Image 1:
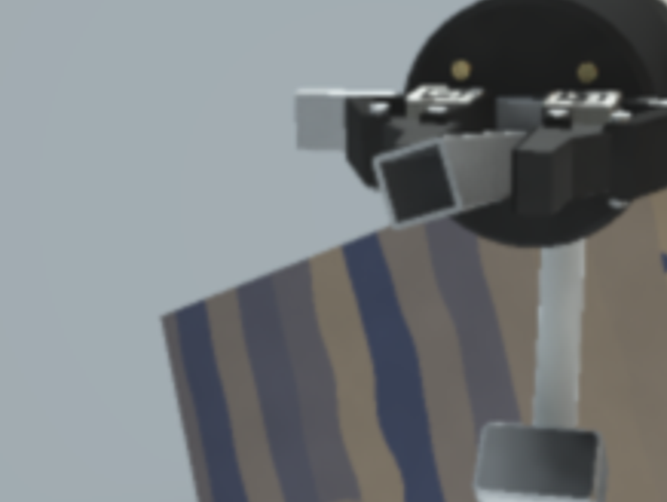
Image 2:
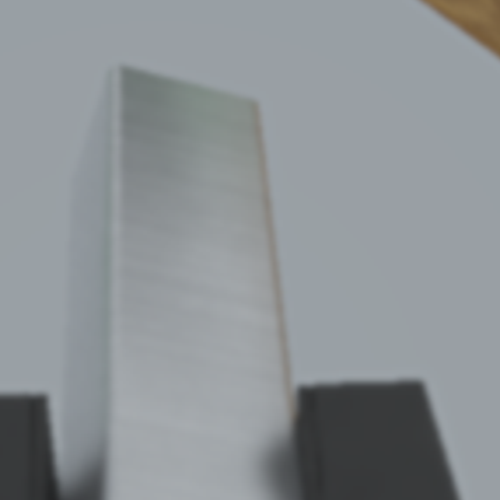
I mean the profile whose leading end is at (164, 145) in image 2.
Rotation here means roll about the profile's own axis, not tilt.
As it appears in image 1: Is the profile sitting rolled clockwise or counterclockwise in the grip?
Counterclockwise
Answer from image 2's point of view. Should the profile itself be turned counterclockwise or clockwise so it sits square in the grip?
Counterclockwise
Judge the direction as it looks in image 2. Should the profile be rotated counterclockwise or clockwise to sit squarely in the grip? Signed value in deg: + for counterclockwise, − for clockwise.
+18.9
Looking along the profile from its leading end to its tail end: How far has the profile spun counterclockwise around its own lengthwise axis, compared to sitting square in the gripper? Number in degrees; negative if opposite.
+18.9
